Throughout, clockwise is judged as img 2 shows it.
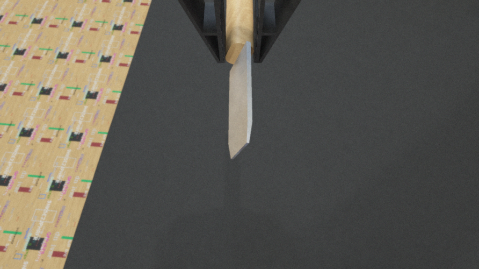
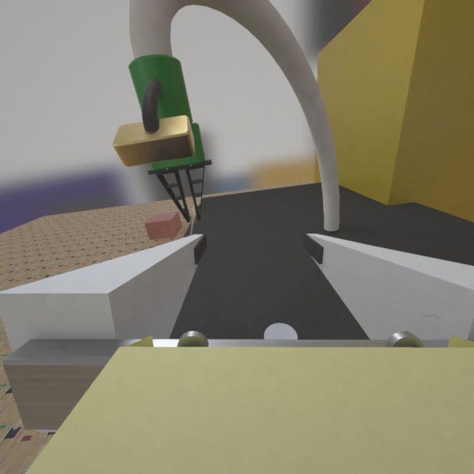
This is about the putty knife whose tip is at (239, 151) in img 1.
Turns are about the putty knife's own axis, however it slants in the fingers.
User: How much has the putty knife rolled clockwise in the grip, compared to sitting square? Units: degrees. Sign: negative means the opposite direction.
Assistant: 20.3
